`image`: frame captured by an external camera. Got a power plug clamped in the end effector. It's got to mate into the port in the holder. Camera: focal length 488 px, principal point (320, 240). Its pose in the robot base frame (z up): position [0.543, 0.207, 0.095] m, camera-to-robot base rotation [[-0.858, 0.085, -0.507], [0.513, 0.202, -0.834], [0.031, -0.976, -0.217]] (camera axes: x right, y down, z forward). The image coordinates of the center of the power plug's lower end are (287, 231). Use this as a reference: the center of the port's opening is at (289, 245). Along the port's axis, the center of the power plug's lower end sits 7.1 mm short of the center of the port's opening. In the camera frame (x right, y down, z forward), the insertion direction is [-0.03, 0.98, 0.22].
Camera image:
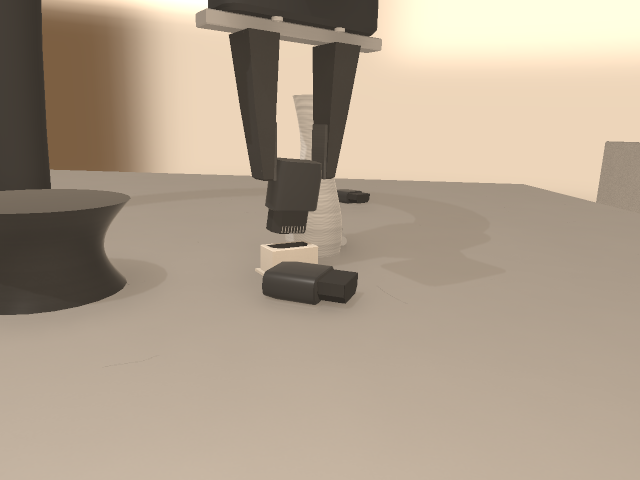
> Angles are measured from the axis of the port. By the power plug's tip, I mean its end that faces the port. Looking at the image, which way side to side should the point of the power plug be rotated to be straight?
Right
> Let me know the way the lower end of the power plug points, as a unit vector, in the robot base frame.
[0.08, -0.11, -0.99]
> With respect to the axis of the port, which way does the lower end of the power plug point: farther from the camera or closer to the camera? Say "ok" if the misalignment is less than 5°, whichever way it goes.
ok
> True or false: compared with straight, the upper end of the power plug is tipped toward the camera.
True
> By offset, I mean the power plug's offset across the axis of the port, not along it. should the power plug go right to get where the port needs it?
yes
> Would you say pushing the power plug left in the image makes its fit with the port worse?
Yes
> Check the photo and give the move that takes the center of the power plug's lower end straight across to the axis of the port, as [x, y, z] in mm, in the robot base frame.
[0.0, 2.0, 0.0]
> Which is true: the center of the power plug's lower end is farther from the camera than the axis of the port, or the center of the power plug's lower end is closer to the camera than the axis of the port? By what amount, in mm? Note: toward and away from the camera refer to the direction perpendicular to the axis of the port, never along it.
Hard to tell from this view: probably between 1.0 mm closer and 9.0 mm farther. A closer look or another angle would help.
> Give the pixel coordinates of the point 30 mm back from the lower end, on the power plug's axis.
(295, 174)
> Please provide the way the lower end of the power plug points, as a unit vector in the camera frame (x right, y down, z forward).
[-0.15, 0.95, 0.27]
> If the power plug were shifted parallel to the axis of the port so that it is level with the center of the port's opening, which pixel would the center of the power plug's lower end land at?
(287, 244)
